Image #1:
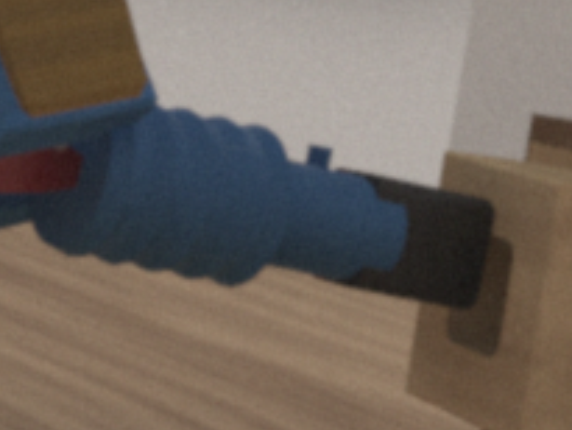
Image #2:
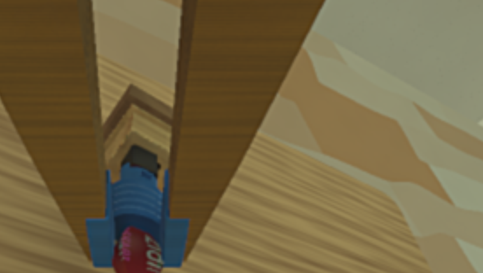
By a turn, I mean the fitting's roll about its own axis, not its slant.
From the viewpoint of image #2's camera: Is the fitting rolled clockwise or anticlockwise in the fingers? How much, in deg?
clockwise, 29°
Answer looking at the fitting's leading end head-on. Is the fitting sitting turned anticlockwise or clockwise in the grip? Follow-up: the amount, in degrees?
anticlockwise, 29°
